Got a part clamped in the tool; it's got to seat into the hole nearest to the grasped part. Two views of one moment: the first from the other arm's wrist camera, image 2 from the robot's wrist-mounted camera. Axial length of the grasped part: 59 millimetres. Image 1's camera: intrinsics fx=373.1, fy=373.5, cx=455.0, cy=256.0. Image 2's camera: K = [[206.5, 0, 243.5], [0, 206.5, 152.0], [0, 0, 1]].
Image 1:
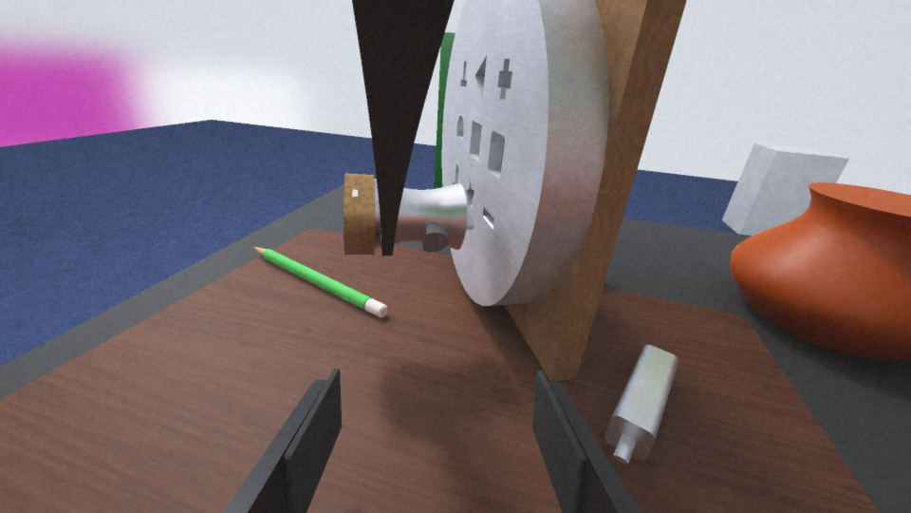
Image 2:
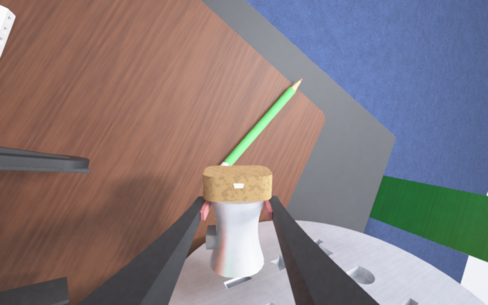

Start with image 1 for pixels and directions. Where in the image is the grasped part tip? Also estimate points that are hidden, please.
(471, 217)
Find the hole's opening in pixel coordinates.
(488, 217)
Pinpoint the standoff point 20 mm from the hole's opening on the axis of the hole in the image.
(449, 218)
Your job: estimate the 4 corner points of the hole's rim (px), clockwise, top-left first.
(484, 208), (493, 219), (492, 227), (483, 215)
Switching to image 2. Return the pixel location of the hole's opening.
(238, 280)
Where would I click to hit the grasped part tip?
(236, 268)
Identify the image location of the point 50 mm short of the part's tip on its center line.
(237, 186)
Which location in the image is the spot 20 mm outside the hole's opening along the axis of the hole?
(238, 249)
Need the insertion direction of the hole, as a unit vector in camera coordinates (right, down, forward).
[0.01, 0.99, 0.13]
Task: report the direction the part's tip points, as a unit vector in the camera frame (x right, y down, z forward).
[-0.02, 0.99, 0.17]
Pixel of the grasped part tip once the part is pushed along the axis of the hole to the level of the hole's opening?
(236, 282)
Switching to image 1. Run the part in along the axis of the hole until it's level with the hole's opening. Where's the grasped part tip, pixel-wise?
(489, 216)
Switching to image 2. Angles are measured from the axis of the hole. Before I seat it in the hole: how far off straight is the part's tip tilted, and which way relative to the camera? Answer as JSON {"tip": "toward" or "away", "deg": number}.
{"tip": "away", "deg": 2}
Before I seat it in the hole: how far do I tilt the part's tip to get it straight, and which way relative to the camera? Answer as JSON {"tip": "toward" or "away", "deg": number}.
{"tip": "toward", "deg": 2}
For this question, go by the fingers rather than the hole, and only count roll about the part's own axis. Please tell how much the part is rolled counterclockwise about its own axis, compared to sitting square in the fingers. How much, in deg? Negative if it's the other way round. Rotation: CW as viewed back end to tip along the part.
4
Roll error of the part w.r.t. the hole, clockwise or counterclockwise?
Clockwise
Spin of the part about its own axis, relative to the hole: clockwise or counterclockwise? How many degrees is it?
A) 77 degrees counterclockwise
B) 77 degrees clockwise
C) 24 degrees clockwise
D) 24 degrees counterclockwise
C
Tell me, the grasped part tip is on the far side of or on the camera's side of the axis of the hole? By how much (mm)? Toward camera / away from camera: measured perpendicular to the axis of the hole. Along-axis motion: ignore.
Camera's side, 1.6 mm
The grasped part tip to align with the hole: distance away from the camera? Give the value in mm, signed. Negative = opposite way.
1.6
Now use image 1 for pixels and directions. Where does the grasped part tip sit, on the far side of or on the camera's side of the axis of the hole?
Camera's side
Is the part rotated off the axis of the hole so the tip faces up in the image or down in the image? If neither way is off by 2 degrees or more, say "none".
Down
